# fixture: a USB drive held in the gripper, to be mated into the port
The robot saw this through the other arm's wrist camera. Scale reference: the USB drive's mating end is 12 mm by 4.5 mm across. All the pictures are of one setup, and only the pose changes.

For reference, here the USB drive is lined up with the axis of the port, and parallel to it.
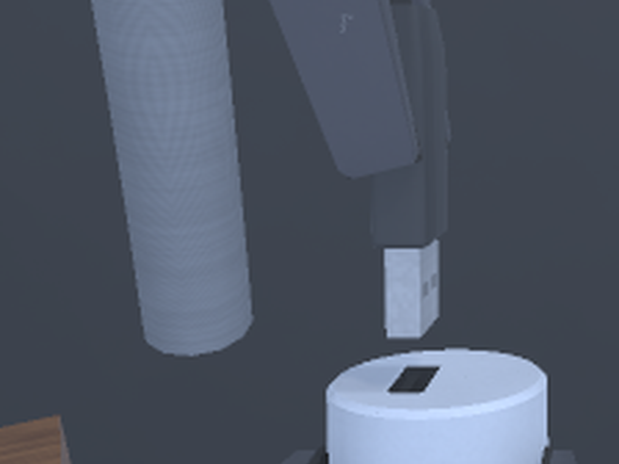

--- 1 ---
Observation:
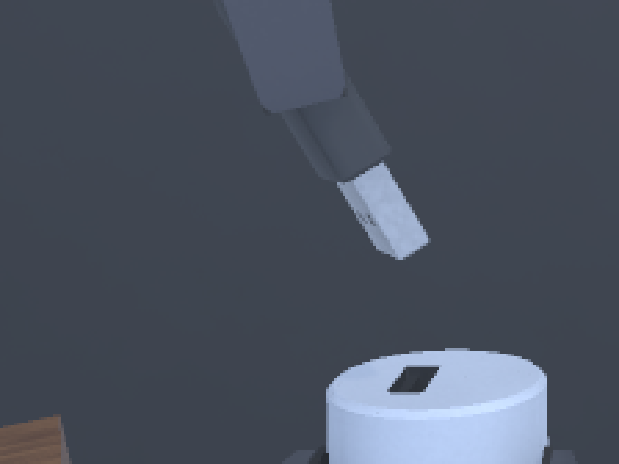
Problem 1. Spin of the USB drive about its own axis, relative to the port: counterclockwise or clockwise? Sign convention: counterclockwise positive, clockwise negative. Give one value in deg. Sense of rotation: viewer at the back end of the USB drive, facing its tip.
28.1
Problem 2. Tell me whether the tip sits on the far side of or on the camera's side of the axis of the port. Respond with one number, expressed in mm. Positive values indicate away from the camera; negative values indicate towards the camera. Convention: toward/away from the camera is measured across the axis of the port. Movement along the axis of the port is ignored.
-2.9
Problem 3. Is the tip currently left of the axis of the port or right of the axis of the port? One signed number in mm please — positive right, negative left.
-1.1
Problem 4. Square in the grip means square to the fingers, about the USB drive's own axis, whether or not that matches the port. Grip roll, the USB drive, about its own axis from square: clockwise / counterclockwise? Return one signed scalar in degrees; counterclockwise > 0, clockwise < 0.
9.9
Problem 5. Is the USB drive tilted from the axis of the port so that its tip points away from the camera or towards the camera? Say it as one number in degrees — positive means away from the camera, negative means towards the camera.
5.4
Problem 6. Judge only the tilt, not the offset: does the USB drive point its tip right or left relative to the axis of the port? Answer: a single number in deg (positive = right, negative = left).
28.2

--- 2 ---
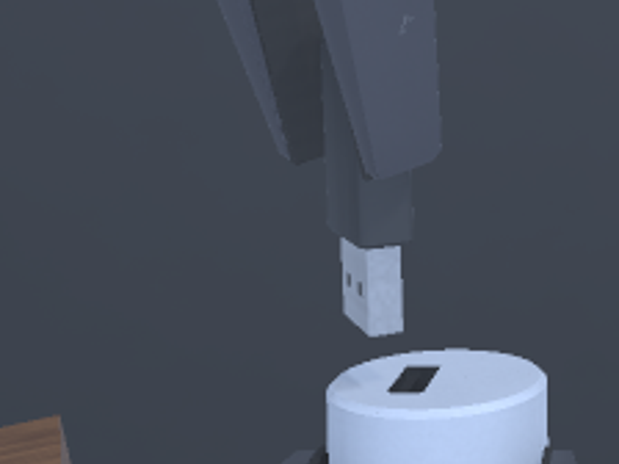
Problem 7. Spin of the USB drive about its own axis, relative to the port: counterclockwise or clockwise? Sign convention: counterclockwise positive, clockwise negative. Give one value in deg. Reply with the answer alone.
31.1
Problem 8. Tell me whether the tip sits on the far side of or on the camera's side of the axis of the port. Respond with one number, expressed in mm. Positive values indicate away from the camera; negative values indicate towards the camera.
1.6
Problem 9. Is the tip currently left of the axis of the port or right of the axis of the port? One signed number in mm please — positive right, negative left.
-5.3
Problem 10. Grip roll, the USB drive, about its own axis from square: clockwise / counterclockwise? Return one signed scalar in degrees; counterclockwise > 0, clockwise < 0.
-13.4
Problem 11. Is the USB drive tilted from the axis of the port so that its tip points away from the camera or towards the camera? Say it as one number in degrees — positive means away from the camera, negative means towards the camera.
3.3
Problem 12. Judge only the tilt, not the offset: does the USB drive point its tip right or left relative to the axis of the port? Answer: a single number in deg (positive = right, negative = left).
0.7

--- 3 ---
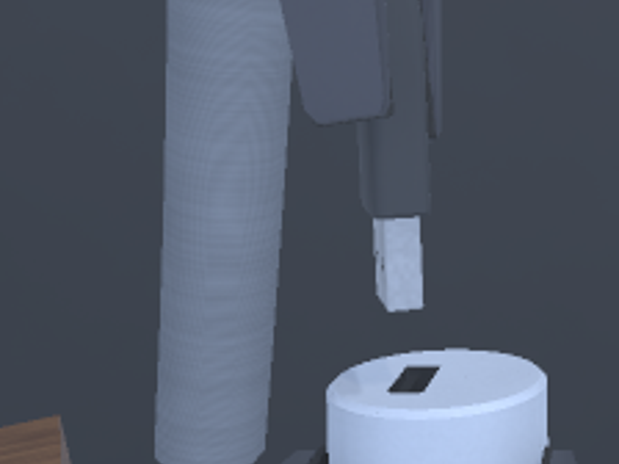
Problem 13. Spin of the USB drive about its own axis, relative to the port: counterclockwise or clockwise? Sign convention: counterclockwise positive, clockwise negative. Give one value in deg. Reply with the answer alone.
20.6
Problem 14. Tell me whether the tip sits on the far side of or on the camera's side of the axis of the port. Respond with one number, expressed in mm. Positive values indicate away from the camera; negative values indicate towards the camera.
-1.4
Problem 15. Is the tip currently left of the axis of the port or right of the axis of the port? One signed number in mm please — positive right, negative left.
-1.7
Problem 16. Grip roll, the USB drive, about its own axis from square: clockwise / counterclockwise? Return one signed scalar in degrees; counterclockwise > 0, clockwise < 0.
23.9
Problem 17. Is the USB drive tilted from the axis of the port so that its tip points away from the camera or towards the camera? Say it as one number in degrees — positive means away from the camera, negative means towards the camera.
-0.8
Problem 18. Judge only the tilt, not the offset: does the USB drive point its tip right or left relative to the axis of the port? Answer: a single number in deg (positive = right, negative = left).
1.5

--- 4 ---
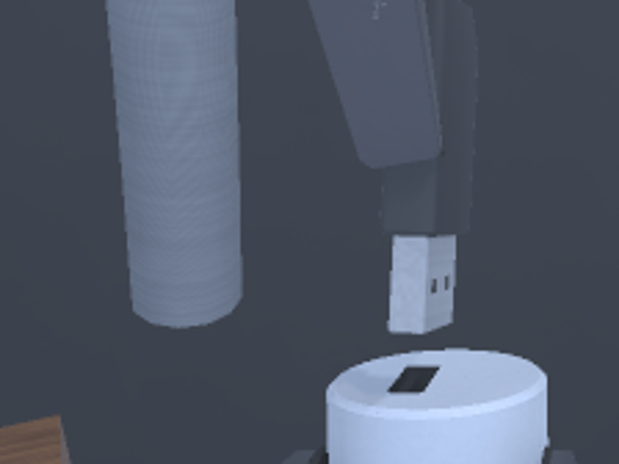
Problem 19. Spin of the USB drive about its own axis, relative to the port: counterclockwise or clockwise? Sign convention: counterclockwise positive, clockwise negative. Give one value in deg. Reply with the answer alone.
-7.2
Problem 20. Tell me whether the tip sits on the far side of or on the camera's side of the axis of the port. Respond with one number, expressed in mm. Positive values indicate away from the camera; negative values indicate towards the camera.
-5.9
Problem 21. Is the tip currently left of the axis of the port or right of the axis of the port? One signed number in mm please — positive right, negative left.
1.0
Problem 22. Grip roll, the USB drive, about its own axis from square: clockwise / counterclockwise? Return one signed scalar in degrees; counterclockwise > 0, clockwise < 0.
-7.4
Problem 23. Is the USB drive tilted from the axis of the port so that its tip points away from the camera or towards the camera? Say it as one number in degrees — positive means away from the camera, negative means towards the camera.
-6.5
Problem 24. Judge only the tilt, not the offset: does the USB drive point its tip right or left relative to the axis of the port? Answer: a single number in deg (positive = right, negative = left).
-4.2

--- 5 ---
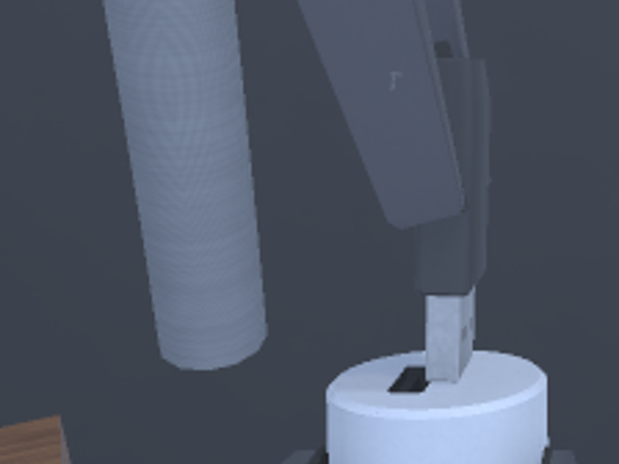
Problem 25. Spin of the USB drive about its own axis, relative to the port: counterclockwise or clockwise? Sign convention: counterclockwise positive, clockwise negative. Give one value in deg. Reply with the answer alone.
0.0
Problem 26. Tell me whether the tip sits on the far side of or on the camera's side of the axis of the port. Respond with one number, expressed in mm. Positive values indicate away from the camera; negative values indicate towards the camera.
2.9
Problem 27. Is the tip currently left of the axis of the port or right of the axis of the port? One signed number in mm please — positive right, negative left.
4.7
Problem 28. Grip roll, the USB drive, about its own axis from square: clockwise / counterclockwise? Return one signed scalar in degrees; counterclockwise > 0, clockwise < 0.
0.0
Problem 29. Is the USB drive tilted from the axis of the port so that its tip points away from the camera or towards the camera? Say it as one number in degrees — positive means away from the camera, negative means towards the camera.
1.8
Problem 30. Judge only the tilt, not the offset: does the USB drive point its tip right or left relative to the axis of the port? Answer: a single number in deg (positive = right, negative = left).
-2.3

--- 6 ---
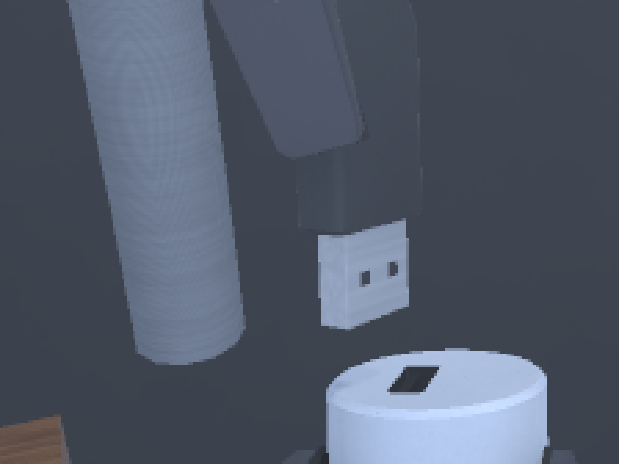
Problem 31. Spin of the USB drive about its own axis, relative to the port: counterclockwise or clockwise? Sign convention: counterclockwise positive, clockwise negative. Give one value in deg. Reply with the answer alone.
-24.5
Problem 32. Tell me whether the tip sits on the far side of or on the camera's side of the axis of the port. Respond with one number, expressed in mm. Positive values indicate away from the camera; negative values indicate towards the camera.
-5.4
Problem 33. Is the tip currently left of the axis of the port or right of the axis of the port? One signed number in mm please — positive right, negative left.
-5.9
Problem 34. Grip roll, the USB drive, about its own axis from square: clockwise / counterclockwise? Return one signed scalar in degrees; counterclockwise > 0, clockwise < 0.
-24.5
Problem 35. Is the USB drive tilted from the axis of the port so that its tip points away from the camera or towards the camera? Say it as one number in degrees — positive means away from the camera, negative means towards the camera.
2.5
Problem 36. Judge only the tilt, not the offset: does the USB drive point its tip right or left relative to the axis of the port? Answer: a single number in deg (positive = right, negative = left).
0.4
